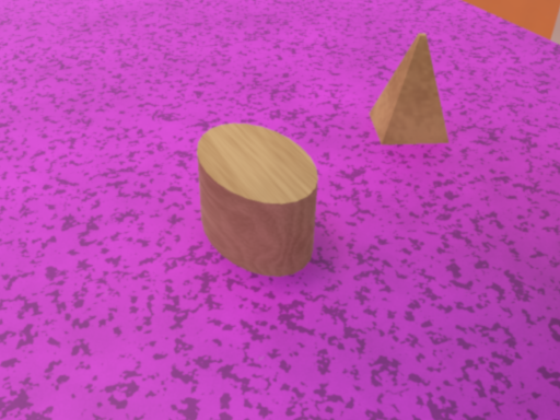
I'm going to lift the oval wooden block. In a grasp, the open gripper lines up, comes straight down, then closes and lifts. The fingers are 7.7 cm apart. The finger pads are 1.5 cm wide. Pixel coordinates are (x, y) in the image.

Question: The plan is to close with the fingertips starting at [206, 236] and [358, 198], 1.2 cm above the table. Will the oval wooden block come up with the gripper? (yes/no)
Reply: yes
